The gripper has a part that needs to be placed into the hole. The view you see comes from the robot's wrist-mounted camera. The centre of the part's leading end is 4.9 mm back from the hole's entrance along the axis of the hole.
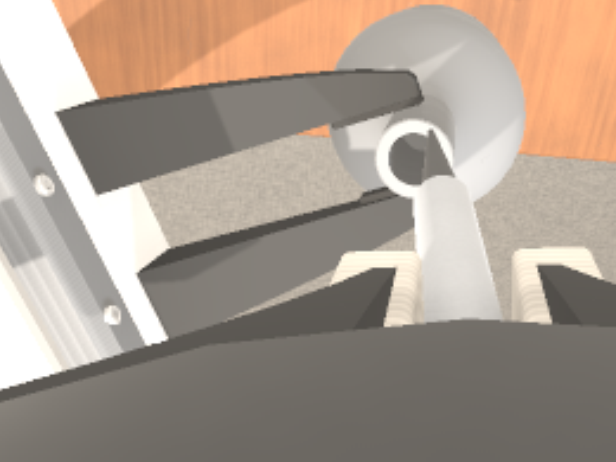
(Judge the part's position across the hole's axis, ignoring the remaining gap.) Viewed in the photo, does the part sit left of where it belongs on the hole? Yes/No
No

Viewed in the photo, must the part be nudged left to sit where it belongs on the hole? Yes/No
Yes

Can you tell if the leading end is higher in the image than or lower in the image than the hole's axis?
Higher

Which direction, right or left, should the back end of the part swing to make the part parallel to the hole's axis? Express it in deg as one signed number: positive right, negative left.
-4

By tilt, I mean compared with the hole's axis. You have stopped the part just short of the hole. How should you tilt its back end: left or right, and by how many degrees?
Left, 4°

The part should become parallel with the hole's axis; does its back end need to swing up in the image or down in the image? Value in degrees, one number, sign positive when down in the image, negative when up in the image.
-6

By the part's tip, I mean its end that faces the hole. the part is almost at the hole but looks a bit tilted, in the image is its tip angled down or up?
its tip is angled up.

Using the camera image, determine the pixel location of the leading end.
(430, 132)

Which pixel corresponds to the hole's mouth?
(414, 159)

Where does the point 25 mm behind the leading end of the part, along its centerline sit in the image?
(437, 169)

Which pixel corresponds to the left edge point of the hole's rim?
(388, 159)

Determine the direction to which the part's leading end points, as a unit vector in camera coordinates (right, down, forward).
[-0.10, -0.49, 0.87]

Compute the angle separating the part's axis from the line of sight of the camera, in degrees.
15

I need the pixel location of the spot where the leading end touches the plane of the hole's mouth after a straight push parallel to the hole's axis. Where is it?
(431, 128)
